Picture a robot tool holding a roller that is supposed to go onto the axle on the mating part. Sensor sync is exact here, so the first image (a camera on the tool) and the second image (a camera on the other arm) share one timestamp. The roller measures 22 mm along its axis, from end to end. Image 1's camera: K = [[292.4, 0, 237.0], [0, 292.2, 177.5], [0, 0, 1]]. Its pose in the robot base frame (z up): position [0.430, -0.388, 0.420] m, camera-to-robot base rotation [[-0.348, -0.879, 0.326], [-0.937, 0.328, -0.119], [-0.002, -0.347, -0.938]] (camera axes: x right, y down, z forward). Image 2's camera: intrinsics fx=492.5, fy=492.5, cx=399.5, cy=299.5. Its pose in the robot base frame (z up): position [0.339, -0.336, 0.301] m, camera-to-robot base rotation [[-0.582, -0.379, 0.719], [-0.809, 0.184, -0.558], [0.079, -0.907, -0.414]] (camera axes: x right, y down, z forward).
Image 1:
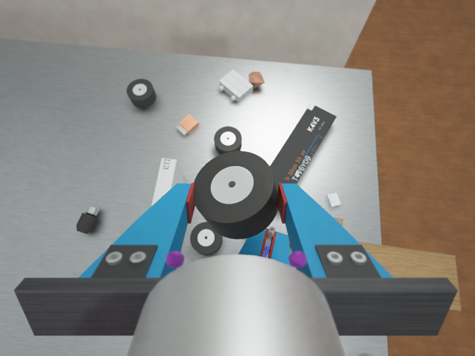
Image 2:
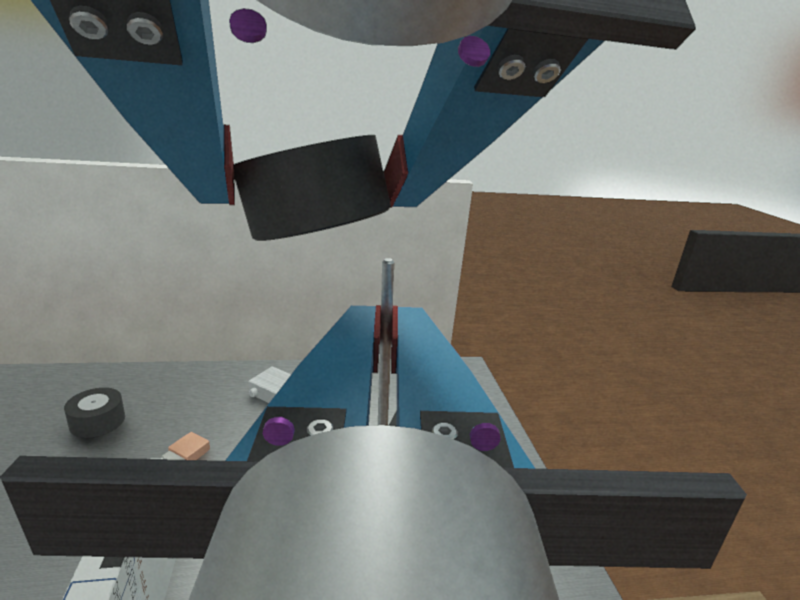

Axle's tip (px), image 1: [272, 229]
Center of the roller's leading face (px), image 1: [241, 204]
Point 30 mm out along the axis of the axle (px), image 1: [276, 217]
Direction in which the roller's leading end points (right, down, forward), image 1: [0.24, 0.54, 0.81]
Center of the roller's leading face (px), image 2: [323, 223]
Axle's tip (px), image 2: [388, 259]
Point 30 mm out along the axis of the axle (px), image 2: [391, 157]
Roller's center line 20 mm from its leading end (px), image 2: [306, 157]
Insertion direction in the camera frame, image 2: [-0.04, 0.91, 0.42]
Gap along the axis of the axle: 7.9 mm
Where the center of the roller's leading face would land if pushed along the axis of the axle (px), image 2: [323, 248]
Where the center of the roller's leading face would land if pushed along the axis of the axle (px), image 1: [241, 207]

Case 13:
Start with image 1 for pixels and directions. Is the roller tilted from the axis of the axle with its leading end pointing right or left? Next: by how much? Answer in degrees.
Right, 11°

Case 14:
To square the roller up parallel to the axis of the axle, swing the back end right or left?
Right

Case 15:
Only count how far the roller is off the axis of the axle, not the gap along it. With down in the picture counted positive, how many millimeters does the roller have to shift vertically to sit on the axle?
13.3 mm

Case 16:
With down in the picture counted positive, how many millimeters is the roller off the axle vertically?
-13.3 mm

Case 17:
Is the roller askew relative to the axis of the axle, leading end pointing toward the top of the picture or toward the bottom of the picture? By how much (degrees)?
Down, 13°

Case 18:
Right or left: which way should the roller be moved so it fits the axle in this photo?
right

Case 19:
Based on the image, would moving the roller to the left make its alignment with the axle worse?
Yes
